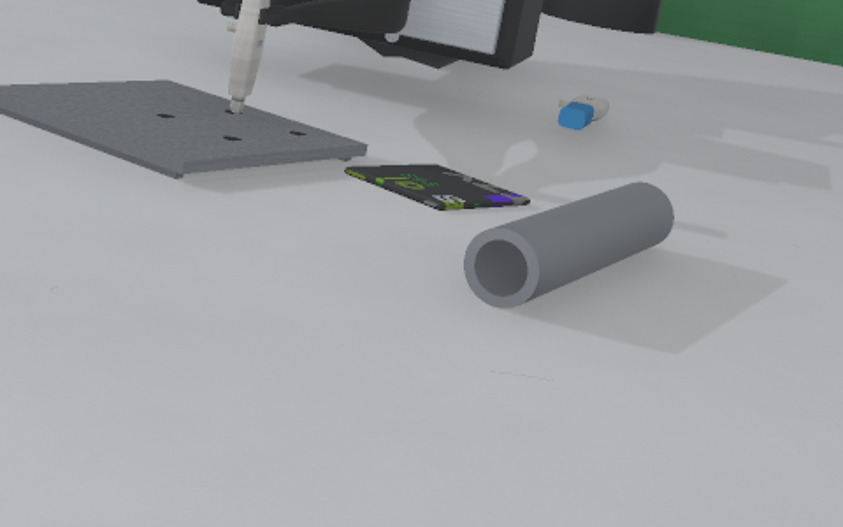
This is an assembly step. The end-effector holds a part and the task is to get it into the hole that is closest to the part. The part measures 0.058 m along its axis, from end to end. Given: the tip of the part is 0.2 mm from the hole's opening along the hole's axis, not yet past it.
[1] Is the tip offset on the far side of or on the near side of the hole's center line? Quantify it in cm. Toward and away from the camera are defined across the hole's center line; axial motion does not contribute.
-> Hard to tell from this view: somewhere between 0.8 cm to the near side and 0.4 cm to the far side. I'd look again from closer, or from another side.
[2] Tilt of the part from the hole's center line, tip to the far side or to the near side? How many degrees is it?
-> 0°
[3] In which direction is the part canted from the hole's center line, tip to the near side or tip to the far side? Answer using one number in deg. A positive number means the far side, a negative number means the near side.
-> 0
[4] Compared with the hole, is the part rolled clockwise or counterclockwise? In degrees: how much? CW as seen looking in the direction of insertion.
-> Hard to tell from this view: probably between 2° clockwise and 51° counterclockwise. A closer look or another angle would help.
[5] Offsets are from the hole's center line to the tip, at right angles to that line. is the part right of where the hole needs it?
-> yes
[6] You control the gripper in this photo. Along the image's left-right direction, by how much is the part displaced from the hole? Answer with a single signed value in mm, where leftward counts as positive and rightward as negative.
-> -1 mm
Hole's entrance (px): (233, 112)
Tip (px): (236, 112)
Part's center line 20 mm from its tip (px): (248, 46)
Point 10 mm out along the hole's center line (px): (239, 79)
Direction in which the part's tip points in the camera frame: [-0.17, 0.98, 0.12]
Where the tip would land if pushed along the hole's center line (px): (236, 113)
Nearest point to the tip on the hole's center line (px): (233, 111)
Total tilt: 0°
